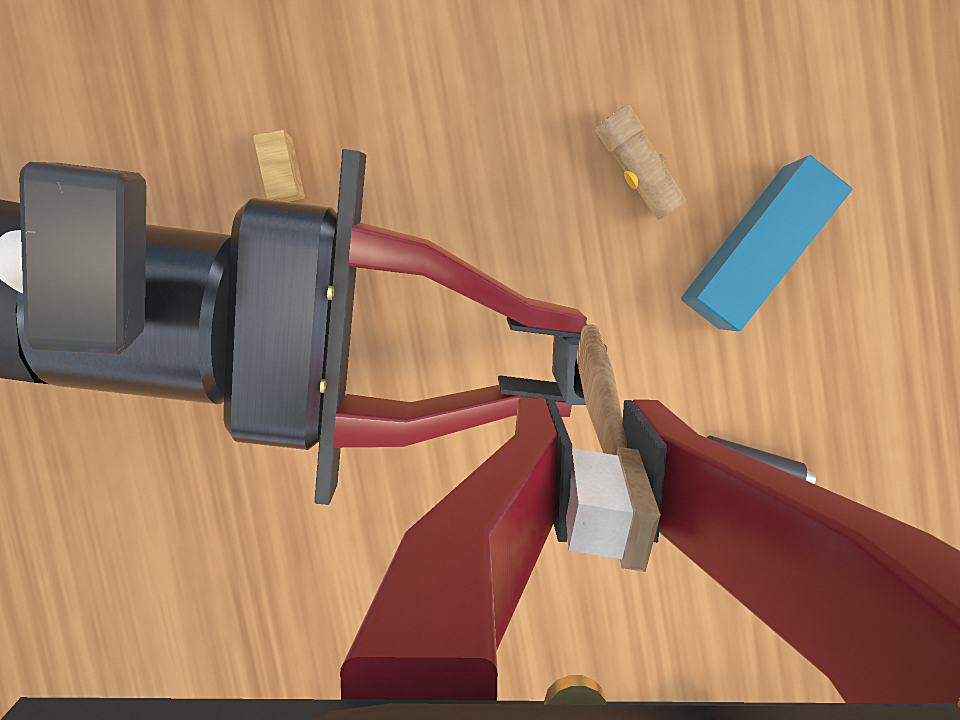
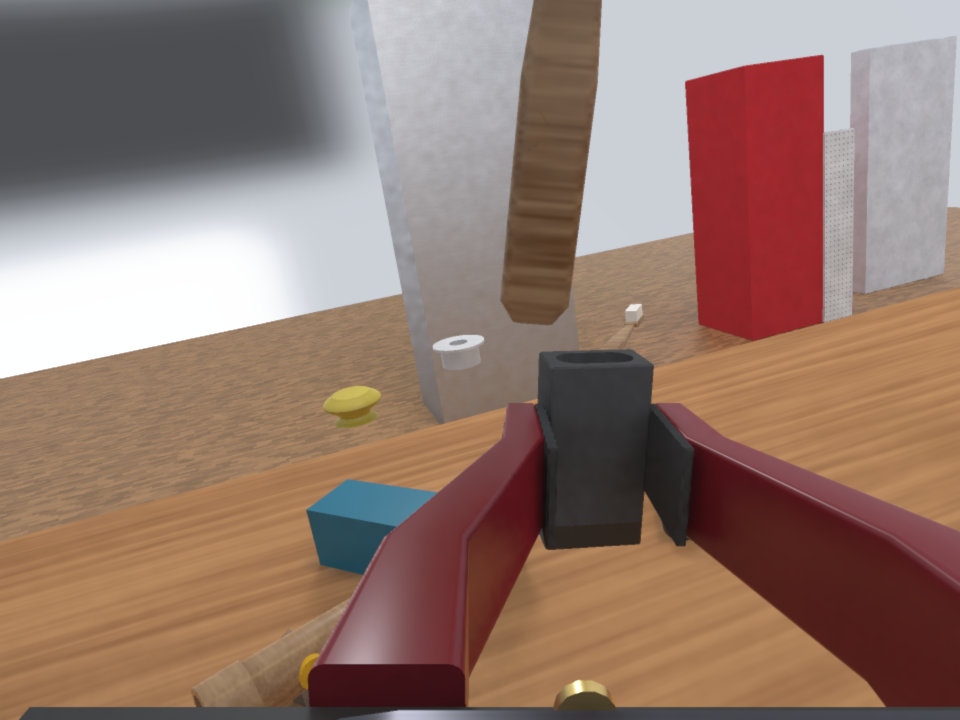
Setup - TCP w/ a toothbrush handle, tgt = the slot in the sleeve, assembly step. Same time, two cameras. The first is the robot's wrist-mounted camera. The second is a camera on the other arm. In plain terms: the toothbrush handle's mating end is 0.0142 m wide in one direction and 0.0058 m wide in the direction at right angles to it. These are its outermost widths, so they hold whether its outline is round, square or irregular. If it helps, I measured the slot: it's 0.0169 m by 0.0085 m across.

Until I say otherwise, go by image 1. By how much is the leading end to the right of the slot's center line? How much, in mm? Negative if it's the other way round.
-2
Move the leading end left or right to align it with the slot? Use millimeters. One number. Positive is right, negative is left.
+2
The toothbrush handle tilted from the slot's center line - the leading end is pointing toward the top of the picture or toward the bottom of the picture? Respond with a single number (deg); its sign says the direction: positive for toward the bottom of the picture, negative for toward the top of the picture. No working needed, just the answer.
-4
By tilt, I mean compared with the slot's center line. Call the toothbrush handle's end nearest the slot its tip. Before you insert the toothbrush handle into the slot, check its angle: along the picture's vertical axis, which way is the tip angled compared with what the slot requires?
Up
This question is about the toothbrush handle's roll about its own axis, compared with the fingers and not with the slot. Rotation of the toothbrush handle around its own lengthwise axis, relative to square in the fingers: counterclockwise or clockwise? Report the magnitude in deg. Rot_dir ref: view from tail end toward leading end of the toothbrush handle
7° clockwise
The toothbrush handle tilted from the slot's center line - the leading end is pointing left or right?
Right
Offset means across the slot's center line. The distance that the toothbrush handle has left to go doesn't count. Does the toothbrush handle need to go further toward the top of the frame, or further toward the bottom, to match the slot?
Further toward the bottom
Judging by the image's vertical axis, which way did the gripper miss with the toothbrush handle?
Up
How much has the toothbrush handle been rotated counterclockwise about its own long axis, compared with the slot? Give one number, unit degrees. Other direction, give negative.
-7
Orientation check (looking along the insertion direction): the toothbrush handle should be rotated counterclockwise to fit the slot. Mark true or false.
True
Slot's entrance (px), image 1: (586,375)
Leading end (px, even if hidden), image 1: (587,341)
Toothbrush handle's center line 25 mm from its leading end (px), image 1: (593,364)
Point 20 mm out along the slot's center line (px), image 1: (596,392)
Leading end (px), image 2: (532,321)
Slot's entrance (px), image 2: (594,357)
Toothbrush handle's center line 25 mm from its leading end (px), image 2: (546,198)
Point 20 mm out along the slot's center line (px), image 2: (599,264)
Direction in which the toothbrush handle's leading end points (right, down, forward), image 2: [-0.08, 0.94, 0.34]
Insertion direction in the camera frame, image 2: [0.00, 0.97, 0.26]
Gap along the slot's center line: 9 mm
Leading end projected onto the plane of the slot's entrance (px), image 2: (531,361)
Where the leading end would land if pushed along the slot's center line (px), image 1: (582,336)
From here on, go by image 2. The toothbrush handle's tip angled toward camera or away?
away
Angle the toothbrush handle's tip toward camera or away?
toward
